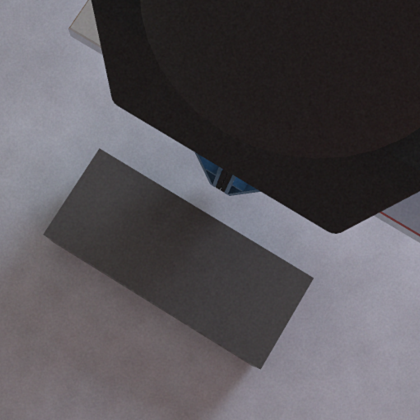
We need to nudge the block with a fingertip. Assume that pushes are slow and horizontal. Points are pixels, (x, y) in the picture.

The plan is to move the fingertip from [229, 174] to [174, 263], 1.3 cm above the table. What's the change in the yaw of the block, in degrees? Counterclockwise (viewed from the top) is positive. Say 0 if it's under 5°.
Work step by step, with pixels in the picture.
In the picture, it goes mostly down.
The center of mass is at [177, 259].
The push's line passes through the center of mass.
Pushing down, through the center of mass, slides it with almost no turn.
Answer: 0
